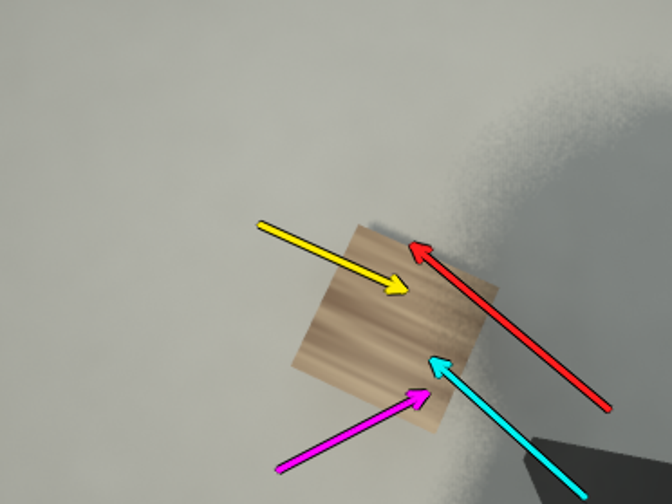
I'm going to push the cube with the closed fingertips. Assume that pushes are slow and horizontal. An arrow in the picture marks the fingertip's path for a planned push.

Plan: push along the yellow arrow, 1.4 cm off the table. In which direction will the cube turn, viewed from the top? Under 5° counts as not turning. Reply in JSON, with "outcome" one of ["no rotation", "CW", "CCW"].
{"outcome": "CW"}

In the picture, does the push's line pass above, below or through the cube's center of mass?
Above it

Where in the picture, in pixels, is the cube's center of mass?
(398, 329)

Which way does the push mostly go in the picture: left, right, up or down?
right

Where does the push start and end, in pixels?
From (260, 224) to (404, 290)
